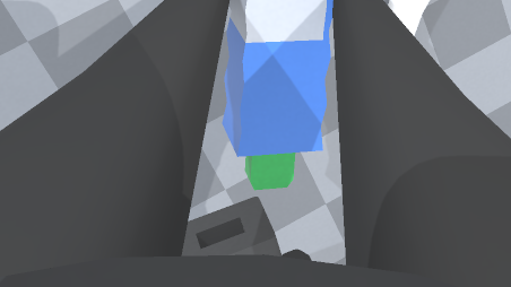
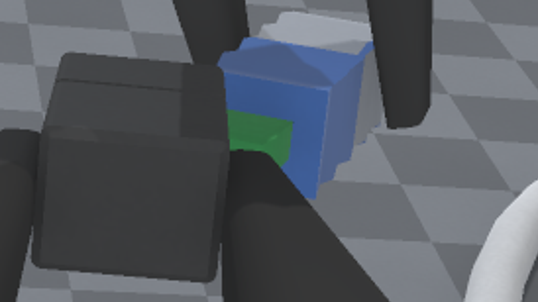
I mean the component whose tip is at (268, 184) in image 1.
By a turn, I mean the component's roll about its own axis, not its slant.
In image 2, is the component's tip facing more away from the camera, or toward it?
Toward
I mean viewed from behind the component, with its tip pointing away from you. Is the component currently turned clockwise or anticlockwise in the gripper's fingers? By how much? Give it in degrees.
16° anticlockwise
